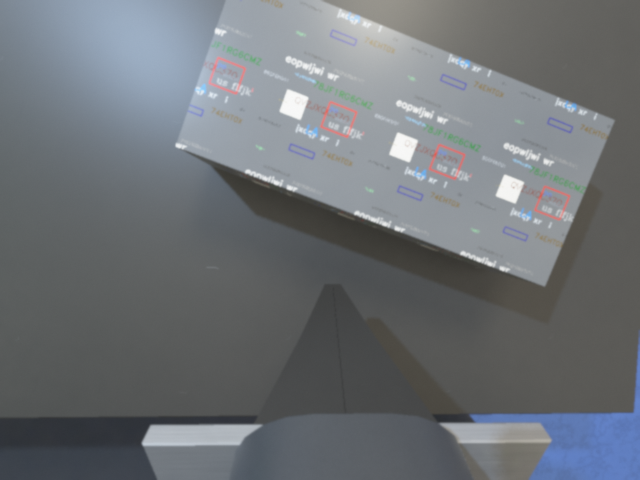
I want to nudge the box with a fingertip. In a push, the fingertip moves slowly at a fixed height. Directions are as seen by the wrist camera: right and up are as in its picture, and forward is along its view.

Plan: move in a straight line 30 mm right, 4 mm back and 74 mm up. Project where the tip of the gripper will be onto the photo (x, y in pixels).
[384, 165]

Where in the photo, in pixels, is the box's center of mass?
[385, 145]

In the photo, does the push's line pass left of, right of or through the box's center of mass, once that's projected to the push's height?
Through it

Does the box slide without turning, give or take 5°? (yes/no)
yes
